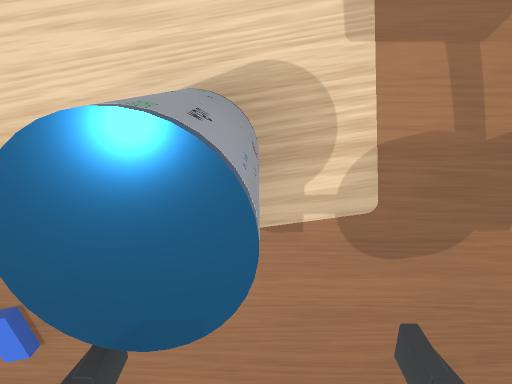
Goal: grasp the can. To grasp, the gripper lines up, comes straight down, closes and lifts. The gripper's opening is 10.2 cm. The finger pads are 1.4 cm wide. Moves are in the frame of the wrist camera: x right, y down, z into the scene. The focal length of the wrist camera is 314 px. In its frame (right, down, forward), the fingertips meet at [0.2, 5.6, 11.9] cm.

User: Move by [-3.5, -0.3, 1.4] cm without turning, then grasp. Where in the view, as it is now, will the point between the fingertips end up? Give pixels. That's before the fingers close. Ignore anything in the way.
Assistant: [178, 318]

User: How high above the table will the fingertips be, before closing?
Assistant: 7.8 cm

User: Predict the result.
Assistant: The fingers miss it, and close on air.

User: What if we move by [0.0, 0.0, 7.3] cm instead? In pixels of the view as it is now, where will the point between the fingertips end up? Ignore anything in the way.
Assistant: [258, 283]

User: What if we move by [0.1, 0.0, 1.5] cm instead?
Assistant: [262, 323]

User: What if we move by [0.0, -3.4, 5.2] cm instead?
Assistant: [259, 232]

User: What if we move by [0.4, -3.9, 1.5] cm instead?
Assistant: [269, 231]

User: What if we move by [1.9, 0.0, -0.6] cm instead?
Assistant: [314, 348]

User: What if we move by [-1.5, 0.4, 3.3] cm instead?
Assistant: [228, 317]
